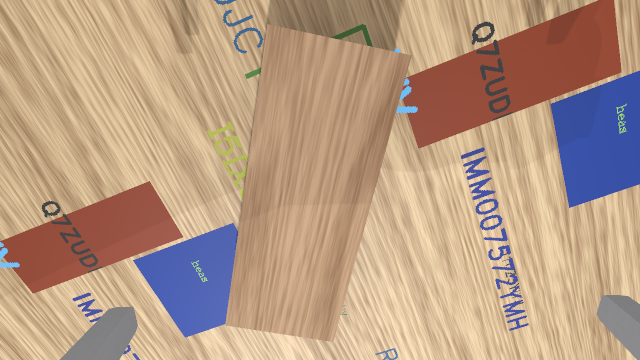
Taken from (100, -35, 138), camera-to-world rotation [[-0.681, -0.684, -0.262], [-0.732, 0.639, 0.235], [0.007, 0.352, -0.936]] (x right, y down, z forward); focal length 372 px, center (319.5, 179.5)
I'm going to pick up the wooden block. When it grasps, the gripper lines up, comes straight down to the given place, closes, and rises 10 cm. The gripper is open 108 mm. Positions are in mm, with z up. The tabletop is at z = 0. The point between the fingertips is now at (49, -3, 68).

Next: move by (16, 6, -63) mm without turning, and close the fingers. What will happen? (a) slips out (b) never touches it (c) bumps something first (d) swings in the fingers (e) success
e

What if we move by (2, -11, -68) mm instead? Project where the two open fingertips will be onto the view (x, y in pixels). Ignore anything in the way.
(226, 179) and (499, 172)
